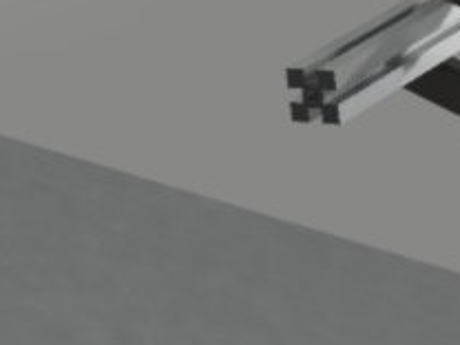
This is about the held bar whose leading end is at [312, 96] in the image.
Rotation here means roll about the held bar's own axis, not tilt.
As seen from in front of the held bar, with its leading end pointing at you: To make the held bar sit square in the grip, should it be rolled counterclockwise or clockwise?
clockwise
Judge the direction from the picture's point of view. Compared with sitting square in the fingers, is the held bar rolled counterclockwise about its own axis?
yes
